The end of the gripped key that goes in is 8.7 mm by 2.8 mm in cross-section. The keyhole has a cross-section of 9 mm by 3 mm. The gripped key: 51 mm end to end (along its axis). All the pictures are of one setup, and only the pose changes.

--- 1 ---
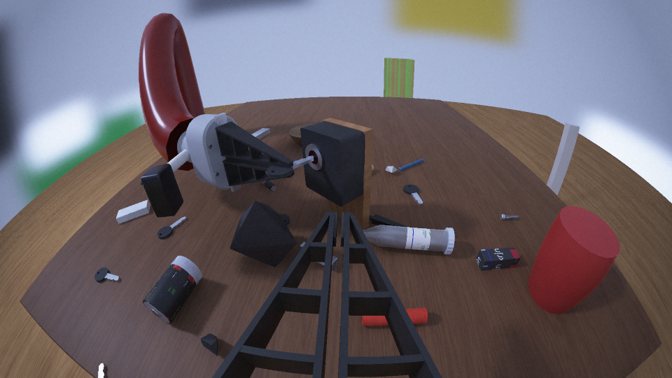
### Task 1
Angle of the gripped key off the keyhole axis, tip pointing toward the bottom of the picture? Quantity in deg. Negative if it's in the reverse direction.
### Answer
0
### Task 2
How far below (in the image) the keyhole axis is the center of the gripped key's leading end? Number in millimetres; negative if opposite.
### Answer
-0.1
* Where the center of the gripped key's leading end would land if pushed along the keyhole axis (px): (313, 157)

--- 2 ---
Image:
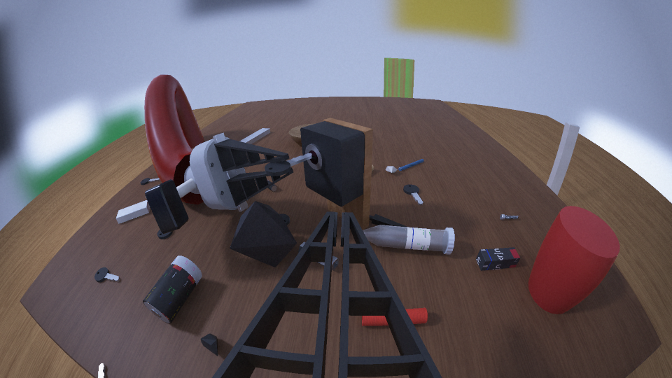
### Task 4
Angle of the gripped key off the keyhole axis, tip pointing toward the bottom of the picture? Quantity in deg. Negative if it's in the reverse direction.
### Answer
0
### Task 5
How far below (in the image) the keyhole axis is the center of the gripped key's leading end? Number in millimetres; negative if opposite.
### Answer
-3.2
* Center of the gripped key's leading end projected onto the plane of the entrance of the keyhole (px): (311, 154)

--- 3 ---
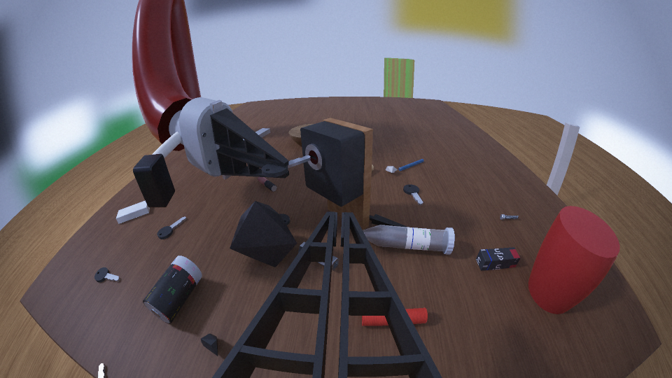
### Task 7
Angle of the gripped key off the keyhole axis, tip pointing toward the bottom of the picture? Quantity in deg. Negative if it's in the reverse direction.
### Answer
2
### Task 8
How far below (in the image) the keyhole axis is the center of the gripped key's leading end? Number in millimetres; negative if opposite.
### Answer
-1.6
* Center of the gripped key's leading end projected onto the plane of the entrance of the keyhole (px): (313, 155)

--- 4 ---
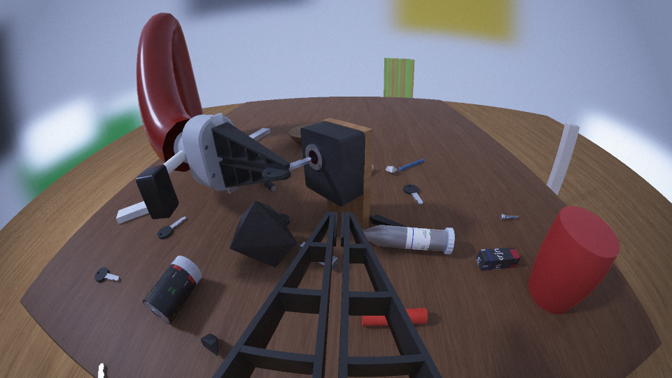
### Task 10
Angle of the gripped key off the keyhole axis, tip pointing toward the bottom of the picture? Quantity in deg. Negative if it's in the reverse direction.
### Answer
0
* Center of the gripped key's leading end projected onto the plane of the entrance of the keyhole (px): (314, 157)

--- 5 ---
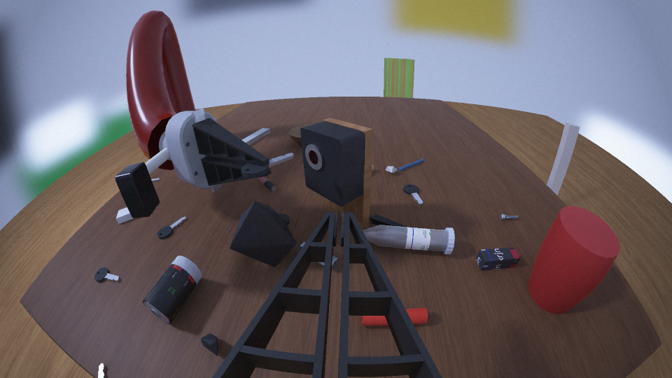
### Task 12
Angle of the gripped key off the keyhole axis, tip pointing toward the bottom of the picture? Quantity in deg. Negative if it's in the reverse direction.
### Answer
0
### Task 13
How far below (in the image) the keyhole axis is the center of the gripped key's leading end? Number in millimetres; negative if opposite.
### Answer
-9.5
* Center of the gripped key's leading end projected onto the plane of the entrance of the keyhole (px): (313, 147)

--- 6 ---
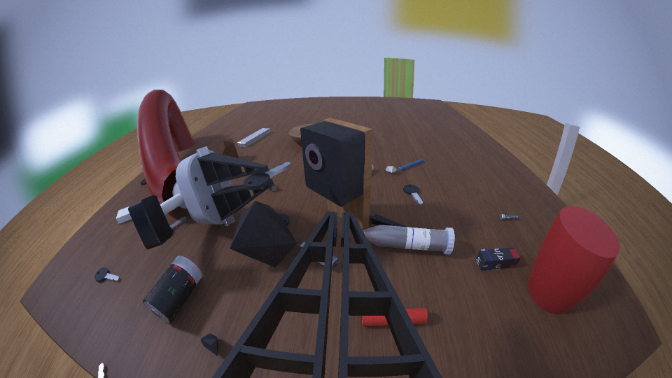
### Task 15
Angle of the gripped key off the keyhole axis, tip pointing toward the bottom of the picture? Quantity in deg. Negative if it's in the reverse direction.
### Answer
-6
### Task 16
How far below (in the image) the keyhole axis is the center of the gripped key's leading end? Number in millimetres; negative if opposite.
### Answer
-3.1
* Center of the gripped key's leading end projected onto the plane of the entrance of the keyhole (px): (309, 155)

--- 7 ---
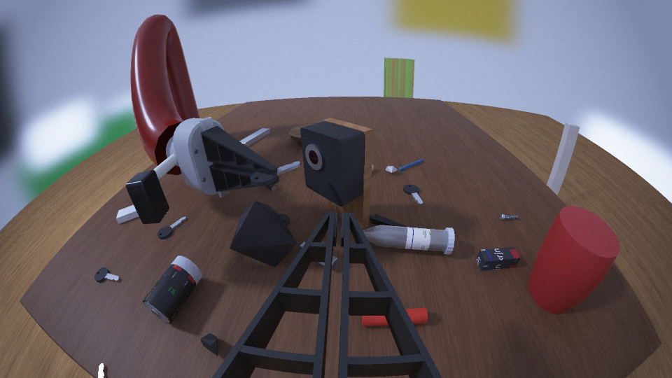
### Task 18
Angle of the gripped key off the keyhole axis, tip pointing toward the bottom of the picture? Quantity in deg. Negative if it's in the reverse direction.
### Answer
0
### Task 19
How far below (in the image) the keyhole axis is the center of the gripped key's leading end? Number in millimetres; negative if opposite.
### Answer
0.0
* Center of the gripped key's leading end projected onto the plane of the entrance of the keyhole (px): (313, 157)

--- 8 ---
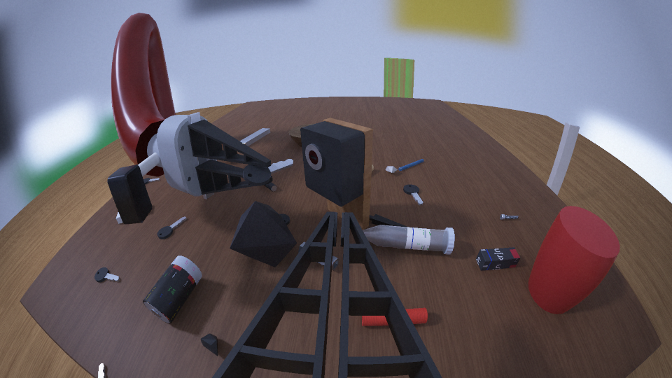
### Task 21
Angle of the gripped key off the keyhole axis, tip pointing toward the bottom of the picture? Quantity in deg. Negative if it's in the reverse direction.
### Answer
1
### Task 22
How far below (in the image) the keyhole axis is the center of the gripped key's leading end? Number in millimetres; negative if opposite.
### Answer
-4.2
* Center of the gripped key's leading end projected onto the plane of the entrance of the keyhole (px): (313, 152)
